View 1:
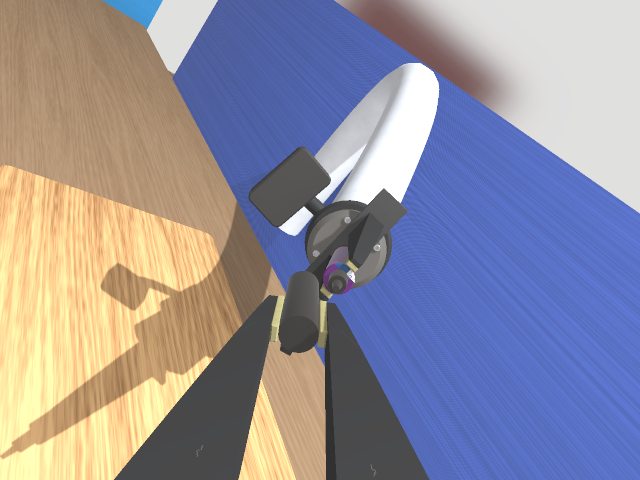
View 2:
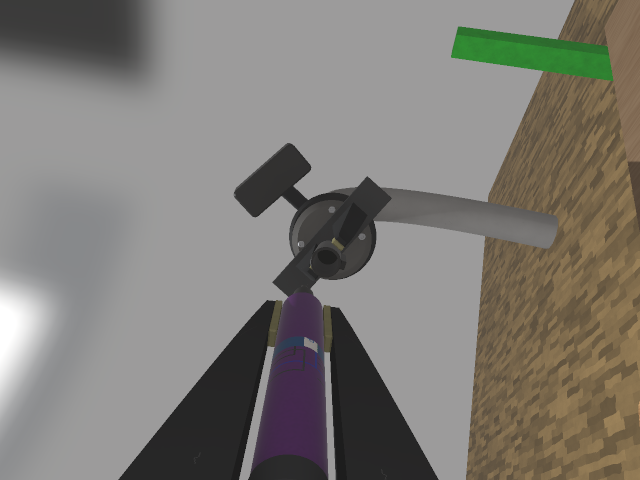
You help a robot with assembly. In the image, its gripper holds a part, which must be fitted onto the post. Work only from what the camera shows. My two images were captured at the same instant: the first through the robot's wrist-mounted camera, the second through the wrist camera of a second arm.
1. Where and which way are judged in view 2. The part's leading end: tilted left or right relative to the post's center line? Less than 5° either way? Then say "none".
none
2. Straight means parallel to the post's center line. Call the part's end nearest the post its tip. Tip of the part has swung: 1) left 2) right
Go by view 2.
1
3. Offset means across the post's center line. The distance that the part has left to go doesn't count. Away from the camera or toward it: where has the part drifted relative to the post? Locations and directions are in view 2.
Toward it
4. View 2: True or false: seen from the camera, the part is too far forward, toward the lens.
True
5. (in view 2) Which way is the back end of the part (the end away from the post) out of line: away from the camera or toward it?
Away from the camera
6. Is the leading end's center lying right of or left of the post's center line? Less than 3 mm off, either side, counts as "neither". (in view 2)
Right
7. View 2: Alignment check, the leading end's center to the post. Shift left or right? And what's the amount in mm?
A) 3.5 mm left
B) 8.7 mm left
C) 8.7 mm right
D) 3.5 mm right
B
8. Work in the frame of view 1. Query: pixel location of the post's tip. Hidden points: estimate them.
(336, 288)
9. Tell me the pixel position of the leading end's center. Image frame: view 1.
(303, 285)
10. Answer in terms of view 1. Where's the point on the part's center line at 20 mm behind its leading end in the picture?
(301, 304)
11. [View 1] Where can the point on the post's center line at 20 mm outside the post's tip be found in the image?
(333, 299)
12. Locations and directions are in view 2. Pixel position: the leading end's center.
(325, 262)
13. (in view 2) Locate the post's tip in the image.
(304, 287)
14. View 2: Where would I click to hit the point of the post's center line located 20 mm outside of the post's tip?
(305, 272)
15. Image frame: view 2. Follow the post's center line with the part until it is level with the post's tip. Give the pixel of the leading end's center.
(325, 264)
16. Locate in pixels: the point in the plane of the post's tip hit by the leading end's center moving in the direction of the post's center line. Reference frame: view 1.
(304, 283)
